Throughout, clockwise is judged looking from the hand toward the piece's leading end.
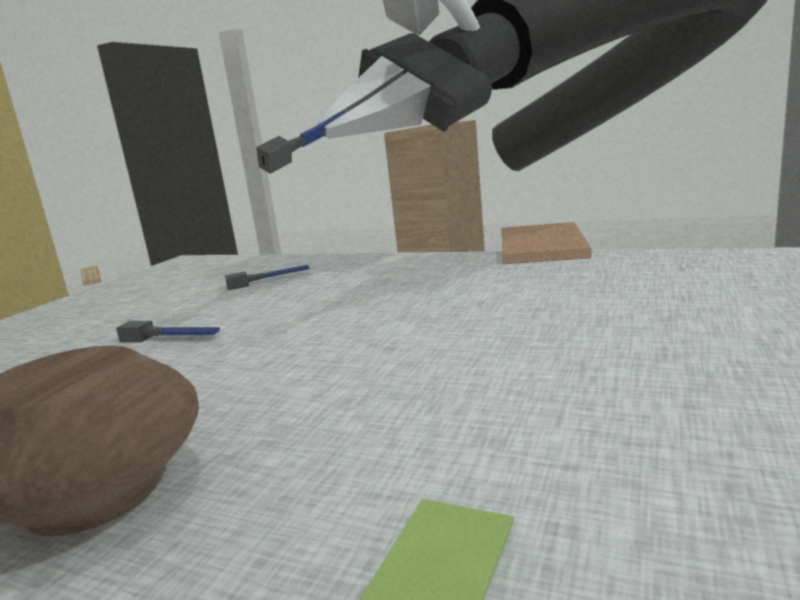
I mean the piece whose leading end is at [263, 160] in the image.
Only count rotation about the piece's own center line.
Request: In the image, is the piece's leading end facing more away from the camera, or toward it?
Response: Toward
